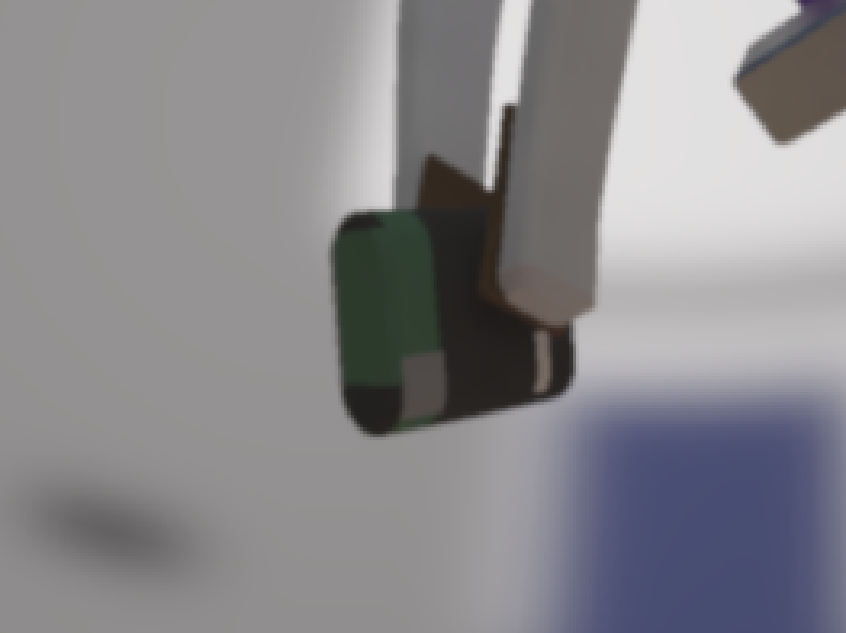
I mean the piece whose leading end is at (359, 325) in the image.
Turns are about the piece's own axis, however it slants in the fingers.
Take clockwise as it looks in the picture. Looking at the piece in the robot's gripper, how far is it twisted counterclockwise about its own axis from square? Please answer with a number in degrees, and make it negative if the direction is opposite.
-17
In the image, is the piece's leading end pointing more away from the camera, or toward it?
toward
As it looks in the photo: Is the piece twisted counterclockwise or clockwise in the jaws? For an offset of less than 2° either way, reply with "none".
clockwise
